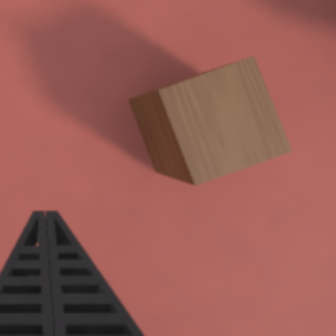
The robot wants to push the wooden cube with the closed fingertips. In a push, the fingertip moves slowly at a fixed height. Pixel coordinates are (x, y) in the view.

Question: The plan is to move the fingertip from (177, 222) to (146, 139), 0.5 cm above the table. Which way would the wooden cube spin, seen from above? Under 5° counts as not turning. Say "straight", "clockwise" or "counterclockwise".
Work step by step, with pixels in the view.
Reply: In the view, it goes mostly up.
The center of mass is at (198, 121). Projected to the push's height, it's at (182, 122).
The push's line passes left of the center of mass.
Pushing up, left of the center of mass, turns it clockwise.
Answer: clockwise
